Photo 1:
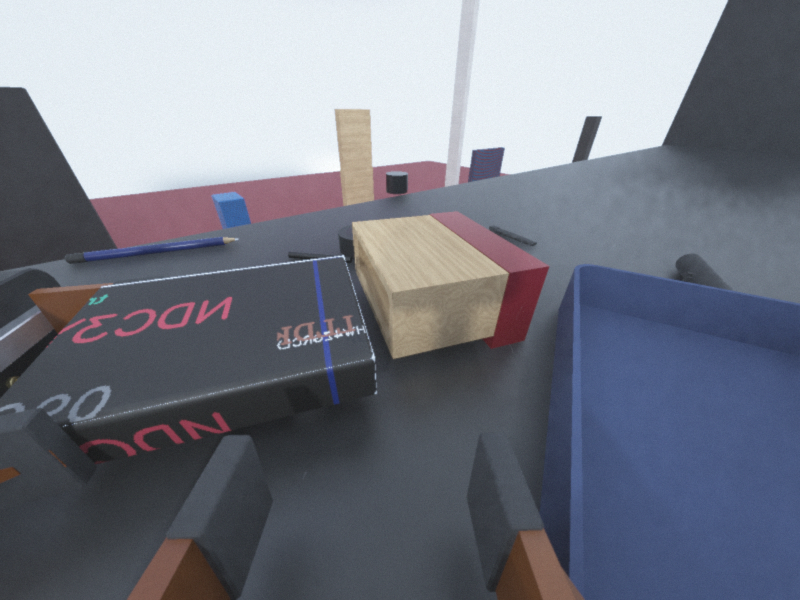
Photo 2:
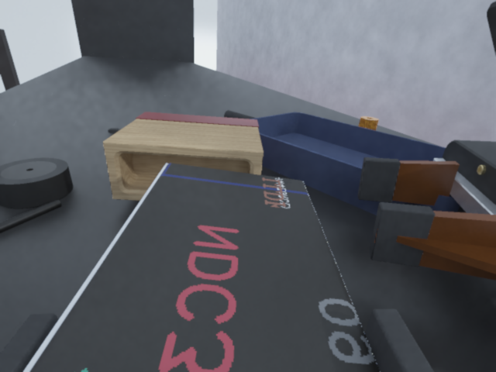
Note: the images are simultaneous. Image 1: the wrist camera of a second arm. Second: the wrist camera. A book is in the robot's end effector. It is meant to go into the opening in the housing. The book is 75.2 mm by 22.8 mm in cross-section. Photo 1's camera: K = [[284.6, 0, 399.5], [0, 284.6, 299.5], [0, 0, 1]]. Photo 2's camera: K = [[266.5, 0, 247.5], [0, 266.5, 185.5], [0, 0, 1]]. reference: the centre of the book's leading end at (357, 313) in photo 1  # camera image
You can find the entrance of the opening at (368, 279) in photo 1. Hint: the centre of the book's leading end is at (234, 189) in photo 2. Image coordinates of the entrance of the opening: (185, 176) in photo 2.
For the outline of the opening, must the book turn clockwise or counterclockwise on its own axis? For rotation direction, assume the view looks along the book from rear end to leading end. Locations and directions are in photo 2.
Counterclockwise

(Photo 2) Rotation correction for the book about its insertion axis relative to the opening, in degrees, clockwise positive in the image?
-4.1

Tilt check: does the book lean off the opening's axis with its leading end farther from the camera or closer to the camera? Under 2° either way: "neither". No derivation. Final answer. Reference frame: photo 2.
neither

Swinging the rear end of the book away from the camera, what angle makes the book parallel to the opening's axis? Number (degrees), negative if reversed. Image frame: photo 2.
-1.2

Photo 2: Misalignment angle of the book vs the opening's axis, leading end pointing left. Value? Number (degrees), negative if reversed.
-1.2

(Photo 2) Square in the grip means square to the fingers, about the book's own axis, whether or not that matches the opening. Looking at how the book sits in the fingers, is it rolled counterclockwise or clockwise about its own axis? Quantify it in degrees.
7.7° clockwise
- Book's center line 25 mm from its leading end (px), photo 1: (301, 324)
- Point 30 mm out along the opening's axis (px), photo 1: (313, 288)
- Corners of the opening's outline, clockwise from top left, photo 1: (354, 235), (388, 297), (388, 339), (357, 268)
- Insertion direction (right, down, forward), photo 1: [0.95, -0.17, 0.27]
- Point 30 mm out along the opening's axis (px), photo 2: (174, 202)
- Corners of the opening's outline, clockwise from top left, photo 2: (116, 153), (251, 162), (247, 197), (122, 190)
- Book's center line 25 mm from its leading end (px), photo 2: (232, 214)
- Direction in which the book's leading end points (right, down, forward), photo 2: [0.00, -0.47, 0.88]
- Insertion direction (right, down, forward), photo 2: [-0.03, -0.46, 0.89]
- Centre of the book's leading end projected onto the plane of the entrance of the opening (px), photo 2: (234, 179)
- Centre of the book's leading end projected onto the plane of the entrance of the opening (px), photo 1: (383, 309)
